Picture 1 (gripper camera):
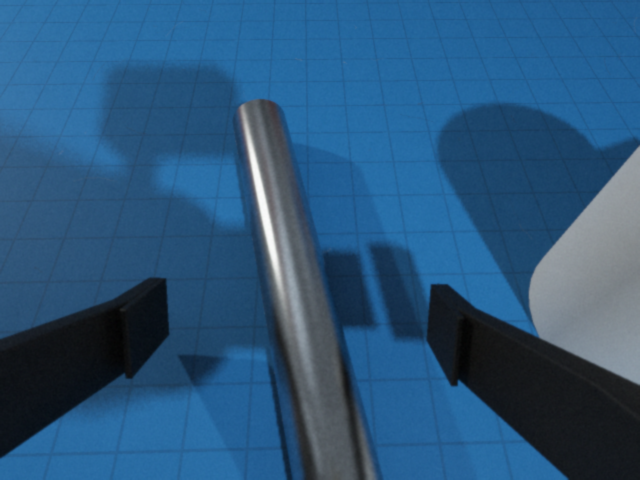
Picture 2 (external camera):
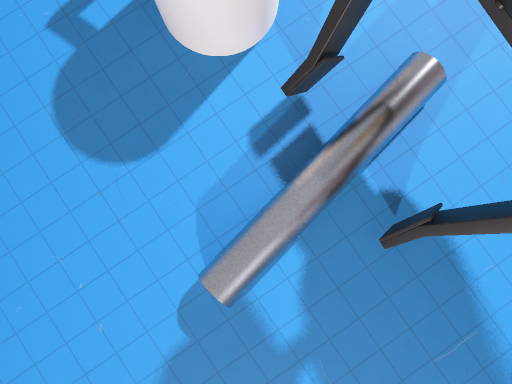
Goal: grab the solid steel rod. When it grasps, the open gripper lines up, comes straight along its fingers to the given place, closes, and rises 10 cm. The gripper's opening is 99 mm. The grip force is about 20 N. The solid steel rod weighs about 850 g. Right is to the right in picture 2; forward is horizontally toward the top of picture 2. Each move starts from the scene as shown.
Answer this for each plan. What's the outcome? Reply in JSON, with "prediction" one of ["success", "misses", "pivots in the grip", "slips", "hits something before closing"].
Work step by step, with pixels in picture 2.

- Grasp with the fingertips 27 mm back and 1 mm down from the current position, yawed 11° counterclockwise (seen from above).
Open fingertips: [284, 148] and [399, 268]
Their height above the table: 13 mm
Way in: clear.
The fingers overlap it by 32 mm from their tips.
Width at the pads: 27 mm
Once gripped, the pads press on it head-on.
Weight: about 850 g
Center of mass: [323, 177]
The pads can hold that.
Answer: {"prediction": "success"}

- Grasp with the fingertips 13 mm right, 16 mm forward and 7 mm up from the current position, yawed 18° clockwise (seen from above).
Open fingertips: [342, 55] and [386, 215]
Their height above the table: 21 mm
Way in: clear.
The fingers overlap it by 20 mm from their tips.
They meet a corner or a slope.
That's too steep for friction to hold.
Answer: {"prediction": "slips"}

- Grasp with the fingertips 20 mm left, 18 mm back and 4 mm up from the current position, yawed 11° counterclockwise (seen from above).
Open fingertips: [251, 131] and [367, 253]
Their height above the table: 18 mm
Way in: clear.
The fingers overlap it by 24 mm from their tips.
Width at the pads: 27 mm
Once gripped, the pads press on it head-on.
Weight: about 850 g
Center of mass: [323, 177]
The pads can hold that.
Answer: {"prediction": "success"}
